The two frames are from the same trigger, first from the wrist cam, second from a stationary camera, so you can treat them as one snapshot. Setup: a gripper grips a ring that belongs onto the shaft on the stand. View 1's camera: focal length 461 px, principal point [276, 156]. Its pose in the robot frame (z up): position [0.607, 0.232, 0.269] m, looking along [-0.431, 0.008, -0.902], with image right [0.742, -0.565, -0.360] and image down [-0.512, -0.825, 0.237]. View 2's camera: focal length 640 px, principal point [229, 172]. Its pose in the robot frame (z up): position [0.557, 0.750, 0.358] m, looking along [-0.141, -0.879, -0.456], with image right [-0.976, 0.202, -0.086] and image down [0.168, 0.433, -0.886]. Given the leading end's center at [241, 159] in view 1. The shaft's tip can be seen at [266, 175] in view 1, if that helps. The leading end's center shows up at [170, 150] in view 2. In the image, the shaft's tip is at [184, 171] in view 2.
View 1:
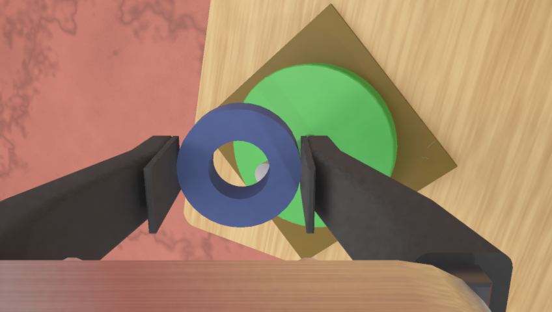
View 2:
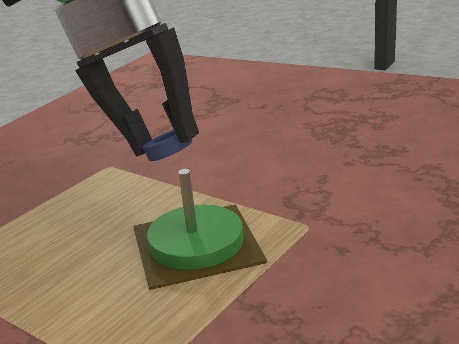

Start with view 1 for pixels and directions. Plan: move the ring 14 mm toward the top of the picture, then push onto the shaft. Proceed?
No. That move goes the wrong way. Swing the ring's tail end 21° left, pivoting on its leading end. Move the ring 14 mm toward the bottom of the picture. Then guide it straight on.

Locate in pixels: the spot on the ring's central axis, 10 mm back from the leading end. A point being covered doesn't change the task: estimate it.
[239, 168]

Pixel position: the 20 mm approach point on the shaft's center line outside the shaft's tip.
[246, 189]

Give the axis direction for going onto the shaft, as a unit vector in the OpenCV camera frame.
[0.36, -0.24, 0.90]

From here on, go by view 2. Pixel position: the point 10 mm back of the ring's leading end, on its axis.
[165, 140]

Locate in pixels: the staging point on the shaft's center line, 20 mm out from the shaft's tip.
[181, 151]

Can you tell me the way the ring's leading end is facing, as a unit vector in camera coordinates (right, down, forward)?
[0.39, 0.88, 0.25]

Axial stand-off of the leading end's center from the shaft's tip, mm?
28 mm

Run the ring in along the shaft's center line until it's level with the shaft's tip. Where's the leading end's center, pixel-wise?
[174, 178]

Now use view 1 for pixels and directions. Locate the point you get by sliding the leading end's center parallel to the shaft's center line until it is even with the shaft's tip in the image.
[270, 143]
